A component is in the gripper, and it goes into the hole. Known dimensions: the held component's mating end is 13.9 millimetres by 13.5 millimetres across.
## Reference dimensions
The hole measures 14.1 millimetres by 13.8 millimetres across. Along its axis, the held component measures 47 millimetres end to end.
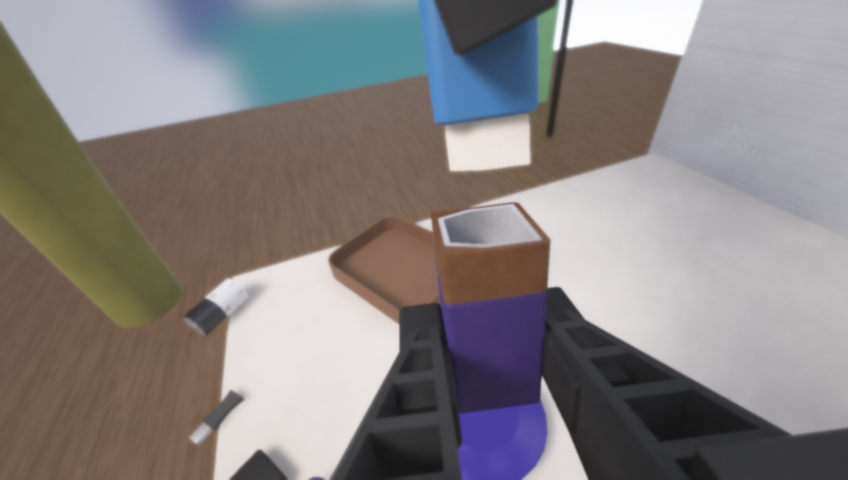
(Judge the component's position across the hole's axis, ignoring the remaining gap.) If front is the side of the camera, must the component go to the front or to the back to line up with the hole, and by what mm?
To the front, 8.0 mm.
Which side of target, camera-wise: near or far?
Far.
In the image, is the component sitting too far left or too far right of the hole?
Right
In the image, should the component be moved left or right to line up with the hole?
Left
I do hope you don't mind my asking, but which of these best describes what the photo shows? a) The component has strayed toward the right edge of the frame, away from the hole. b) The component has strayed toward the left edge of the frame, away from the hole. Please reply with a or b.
a
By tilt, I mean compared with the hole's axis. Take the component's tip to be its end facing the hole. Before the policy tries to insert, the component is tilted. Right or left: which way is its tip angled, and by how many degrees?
Right, 3 degrees
